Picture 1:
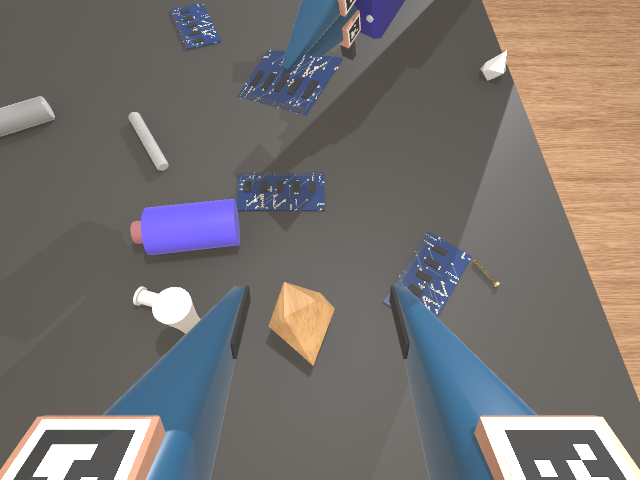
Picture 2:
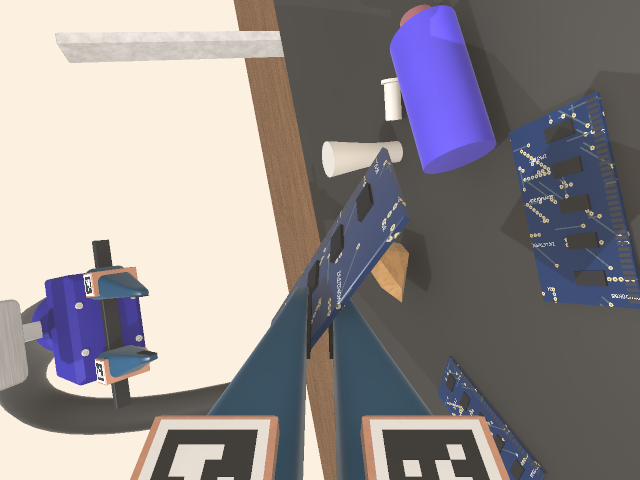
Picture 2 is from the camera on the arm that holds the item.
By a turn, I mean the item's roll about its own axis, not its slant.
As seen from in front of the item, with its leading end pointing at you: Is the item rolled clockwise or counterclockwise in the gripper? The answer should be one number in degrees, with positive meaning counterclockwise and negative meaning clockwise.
27.8

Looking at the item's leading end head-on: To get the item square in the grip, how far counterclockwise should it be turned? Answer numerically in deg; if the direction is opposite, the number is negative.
-27.8

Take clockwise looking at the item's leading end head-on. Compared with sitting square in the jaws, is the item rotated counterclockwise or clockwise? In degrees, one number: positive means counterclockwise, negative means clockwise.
27.8

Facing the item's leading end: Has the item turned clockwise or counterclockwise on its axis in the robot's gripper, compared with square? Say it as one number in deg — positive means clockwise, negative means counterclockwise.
-27.8
